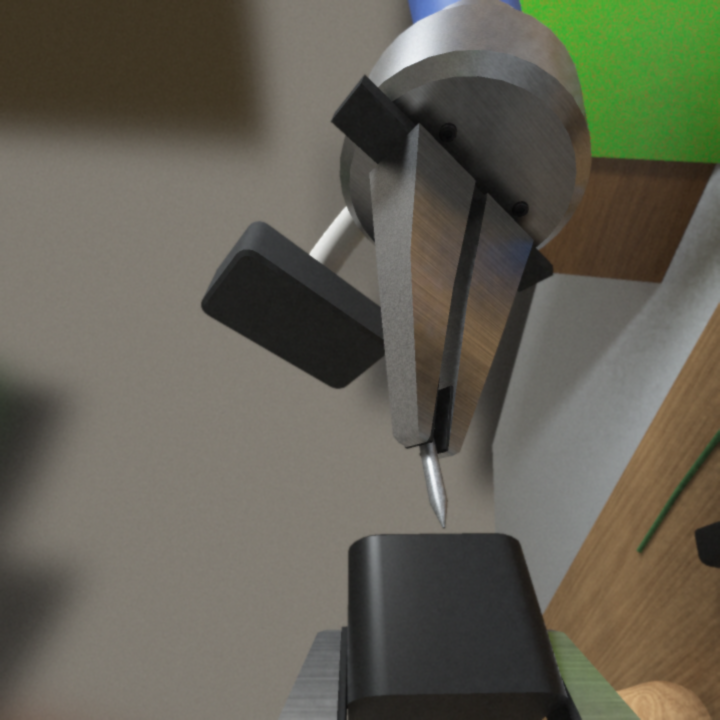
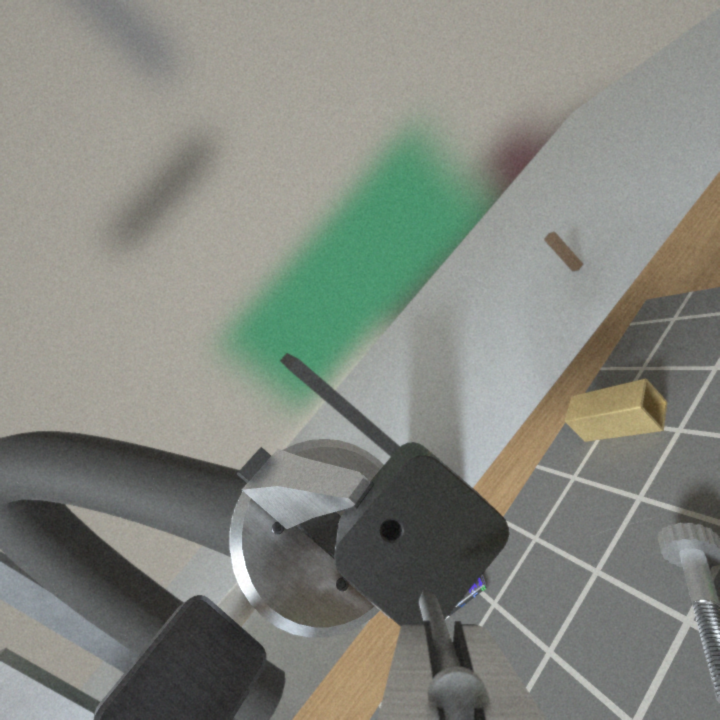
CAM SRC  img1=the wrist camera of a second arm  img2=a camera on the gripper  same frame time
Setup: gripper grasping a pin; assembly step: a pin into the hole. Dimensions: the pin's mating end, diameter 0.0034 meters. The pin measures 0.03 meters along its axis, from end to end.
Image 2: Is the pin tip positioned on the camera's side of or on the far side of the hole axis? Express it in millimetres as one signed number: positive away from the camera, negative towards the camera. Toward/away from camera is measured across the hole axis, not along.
10.1
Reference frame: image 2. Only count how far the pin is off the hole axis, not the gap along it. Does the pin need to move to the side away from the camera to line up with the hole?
No
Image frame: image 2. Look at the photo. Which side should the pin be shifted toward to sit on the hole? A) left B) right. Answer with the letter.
A
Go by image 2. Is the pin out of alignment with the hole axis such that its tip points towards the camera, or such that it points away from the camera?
away
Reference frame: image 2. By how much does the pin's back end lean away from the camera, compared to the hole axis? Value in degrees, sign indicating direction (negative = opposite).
-2
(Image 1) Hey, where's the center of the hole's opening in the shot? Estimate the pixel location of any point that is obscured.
(388, 573)
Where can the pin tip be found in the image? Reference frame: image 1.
(444, 527)
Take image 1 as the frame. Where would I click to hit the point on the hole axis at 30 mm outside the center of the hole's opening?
(379, 434)
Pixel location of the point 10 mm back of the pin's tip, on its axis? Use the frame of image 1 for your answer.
(434, 479)
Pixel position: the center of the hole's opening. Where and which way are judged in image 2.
(391, 530)
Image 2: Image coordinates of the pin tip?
(424, 589)
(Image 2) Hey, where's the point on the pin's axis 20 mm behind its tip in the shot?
(443, 652)
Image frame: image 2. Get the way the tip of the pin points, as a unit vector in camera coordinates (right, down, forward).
[0.01, 0.07, 1.00]
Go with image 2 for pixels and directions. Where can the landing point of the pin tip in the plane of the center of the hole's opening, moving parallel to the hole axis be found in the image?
(419, 574)
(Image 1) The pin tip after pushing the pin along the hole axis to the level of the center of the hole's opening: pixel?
(450, 564)
